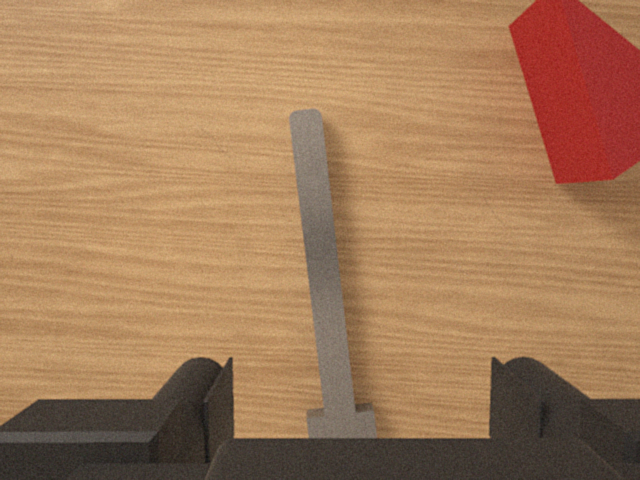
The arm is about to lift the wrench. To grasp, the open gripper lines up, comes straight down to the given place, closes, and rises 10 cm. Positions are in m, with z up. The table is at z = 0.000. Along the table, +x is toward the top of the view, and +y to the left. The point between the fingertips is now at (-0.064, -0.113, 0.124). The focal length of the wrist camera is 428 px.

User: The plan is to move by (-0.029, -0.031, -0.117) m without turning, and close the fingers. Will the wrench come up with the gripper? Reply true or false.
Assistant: false

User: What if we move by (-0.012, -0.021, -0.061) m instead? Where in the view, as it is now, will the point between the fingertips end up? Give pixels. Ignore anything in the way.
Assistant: (400, 356)

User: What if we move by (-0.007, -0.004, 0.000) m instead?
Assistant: (376, 421)

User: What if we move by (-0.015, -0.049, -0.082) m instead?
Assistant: (455, 344)

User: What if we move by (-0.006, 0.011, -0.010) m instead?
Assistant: (318, 401)
